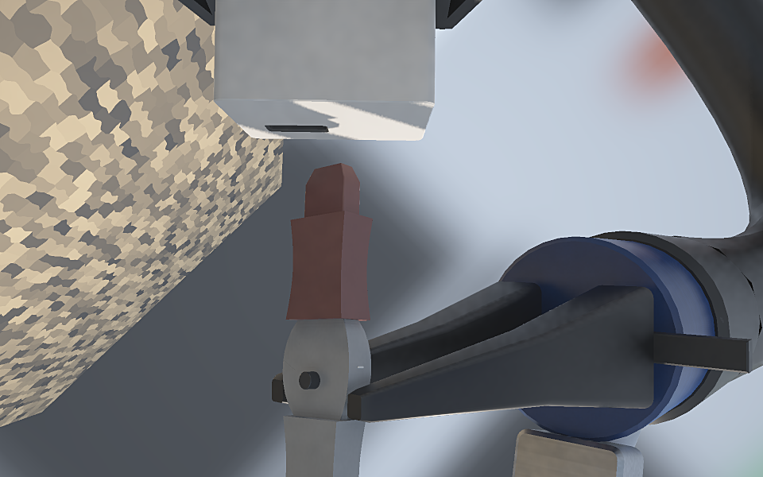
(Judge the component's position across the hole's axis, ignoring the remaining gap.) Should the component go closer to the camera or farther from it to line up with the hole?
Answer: Closer

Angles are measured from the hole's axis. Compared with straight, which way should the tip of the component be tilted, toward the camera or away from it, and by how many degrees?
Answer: Toward the camera, 8°

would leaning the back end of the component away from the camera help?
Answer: yes

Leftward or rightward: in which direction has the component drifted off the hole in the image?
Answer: Rightward

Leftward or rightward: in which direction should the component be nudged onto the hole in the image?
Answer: Leftward
